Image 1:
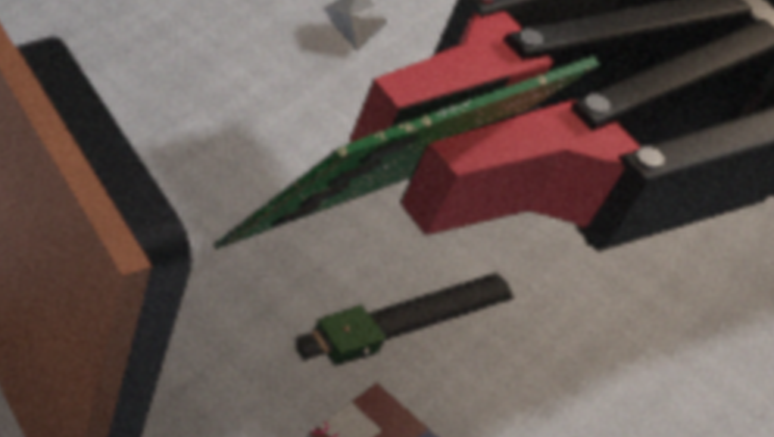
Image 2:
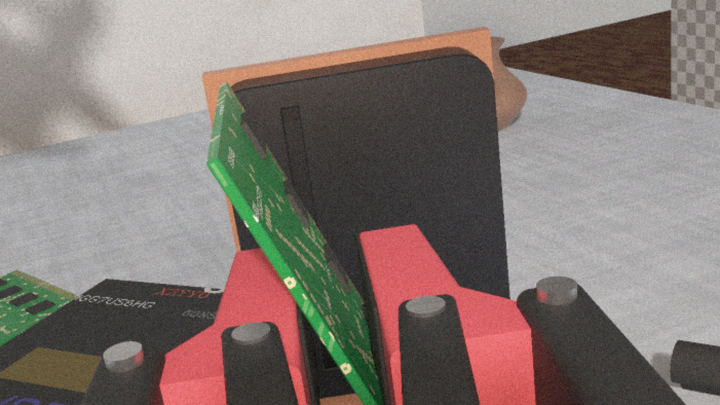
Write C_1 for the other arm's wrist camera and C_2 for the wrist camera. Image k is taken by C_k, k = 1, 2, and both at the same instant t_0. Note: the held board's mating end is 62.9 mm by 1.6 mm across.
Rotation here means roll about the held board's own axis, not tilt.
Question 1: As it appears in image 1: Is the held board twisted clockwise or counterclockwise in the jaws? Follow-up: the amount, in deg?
22° clockwise
